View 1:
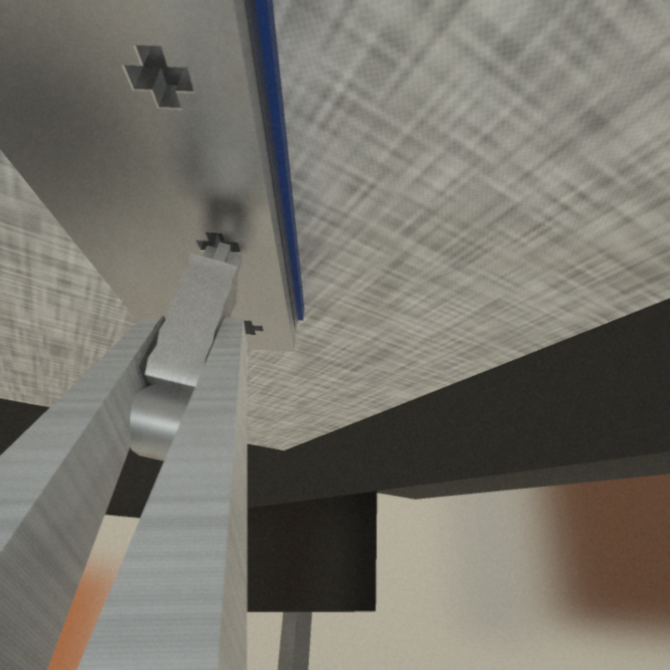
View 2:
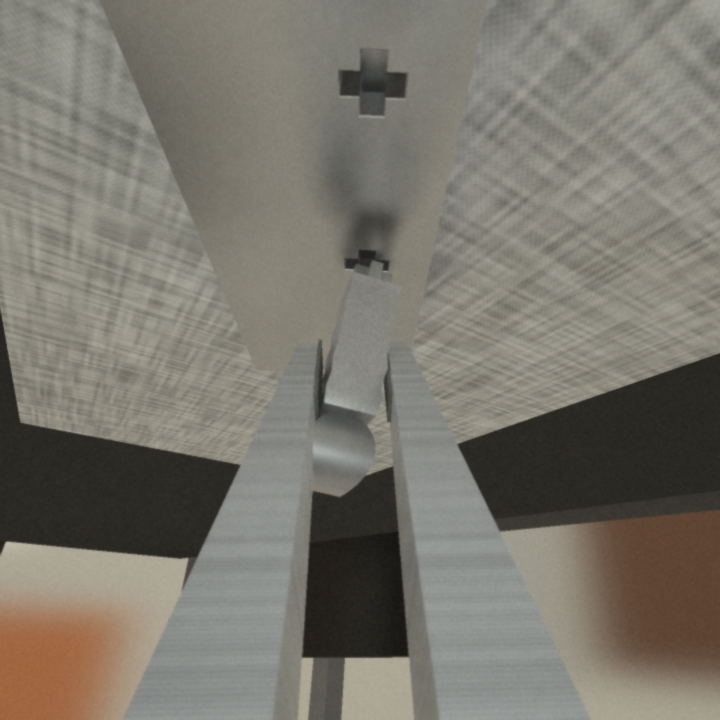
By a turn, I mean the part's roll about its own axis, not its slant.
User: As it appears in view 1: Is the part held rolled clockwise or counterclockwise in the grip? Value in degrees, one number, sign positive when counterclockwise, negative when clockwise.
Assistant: -13
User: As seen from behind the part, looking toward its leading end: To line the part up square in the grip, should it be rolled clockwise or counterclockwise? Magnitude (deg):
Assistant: 13° counterclockwise
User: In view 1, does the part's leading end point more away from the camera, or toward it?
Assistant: away
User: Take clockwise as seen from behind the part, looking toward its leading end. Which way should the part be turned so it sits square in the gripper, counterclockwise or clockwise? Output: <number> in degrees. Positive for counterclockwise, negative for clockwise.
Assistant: 13
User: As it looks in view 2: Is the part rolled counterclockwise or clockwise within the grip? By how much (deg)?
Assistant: 13° clockwise
